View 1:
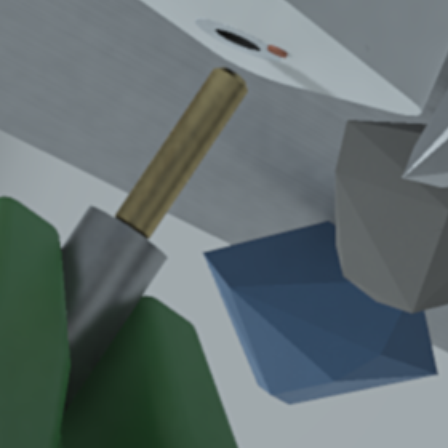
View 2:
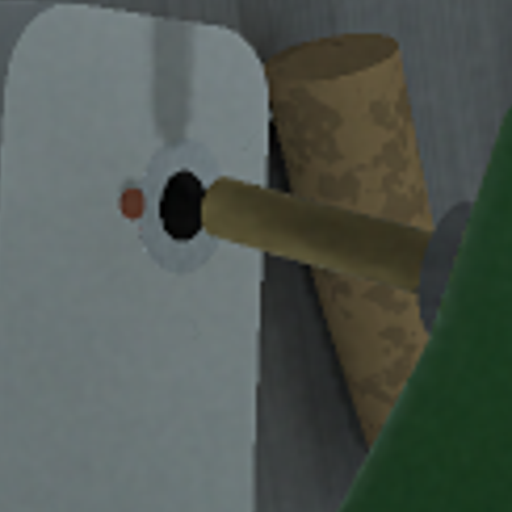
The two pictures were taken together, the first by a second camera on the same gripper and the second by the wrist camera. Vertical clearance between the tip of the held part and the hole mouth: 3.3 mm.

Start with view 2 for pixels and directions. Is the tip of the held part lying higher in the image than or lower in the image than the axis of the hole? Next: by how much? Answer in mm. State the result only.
Higher, 0.3 mm

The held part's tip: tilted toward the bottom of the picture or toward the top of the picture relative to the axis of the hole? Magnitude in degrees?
Up, 8 deg

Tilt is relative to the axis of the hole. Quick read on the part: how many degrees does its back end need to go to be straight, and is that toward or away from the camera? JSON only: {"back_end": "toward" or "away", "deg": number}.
{"back_end": "toward", "deg": 6}

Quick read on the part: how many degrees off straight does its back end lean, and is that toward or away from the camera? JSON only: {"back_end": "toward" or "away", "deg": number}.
{"back_end": "away", "deg": 6}

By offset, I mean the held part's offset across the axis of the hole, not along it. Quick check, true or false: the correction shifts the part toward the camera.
False

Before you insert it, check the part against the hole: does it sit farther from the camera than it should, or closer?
Closer
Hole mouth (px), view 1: [238, 39]
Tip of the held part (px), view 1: [234, 75]
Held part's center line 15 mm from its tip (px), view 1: [146, 205]
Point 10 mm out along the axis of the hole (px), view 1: [195, 135]
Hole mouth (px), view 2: [183, 206]
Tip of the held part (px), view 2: [212, 204]
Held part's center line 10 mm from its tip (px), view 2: [343, 241]
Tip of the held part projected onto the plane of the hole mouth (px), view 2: [173, 200]
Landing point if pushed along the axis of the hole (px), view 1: [248, 43]
